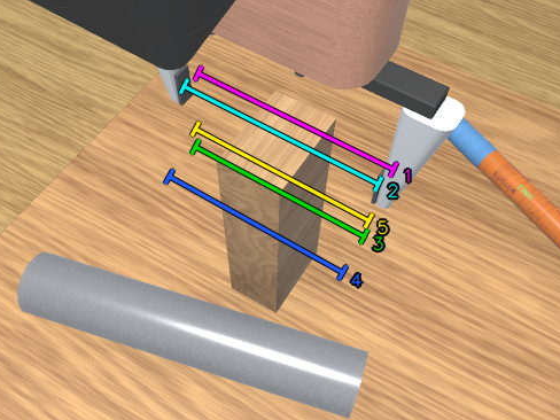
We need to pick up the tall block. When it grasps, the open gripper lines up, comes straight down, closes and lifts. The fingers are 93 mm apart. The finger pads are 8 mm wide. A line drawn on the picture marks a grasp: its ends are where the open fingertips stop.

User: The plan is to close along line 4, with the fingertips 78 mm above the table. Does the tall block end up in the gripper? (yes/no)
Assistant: yes
